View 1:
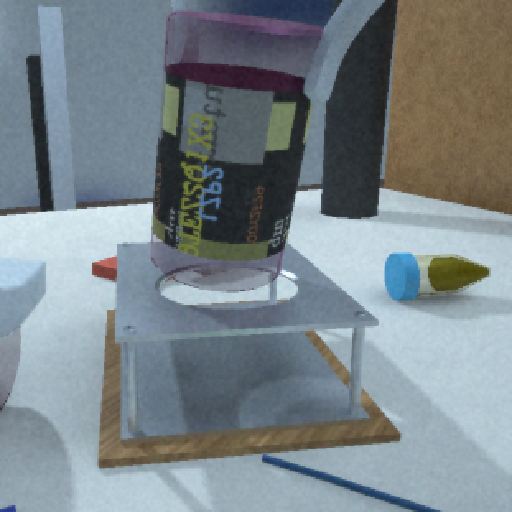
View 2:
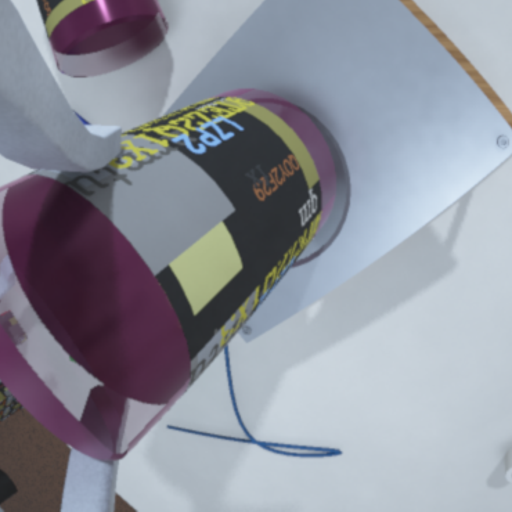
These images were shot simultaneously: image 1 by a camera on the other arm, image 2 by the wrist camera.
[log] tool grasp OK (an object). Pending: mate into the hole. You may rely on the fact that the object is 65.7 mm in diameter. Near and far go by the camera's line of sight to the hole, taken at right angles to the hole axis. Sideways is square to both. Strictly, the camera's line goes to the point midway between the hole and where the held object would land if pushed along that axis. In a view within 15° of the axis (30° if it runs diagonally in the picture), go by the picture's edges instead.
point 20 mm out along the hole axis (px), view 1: [228, 243]
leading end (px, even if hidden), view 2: [256, 171]
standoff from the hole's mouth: 9.7 mm
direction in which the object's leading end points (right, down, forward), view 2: [0.52, -0.35, 0.78]
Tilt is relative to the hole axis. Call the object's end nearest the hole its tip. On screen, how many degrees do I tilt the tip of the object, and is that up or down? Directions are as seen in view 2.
8°, down
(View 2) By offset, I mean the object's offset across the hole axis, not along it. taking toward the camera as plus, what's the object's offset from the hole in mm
+4.7 mm
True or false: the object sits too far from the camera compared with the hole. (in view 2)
False
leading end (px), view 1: [215, 260]
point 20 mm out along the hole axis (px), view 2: [242, 197]
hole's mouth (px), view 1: [228, 282]
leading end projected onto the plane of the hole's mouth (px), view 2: [266, 167]
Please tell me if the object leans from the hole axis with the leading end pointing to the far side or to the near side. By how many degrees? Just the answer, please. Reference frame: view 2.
10 degrees to the near side
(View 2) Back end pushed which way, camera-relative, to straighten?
Toward the camera.
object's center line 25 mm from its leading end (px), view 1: [221, 214]
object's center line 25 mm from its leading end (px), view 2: [222, 197]
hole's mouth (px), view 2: [263, 186]
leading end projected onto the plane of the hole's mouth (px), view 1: [215, 279]
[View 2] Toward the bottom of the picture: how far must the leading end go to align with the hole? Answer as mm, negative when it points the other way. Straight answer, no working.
+6.8
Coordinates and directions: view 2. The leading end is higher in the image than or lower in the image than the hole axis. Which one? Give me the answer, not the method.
higher
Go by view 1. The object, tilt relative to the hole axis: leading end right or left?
left
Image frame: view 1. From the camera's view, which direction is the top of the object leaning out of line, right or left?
Right
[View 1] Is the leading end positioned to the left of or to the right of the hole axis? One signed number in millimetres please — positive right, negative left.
-6.2
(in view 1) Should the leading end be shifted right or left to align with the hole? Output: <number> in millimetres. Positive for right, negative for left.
+6.2
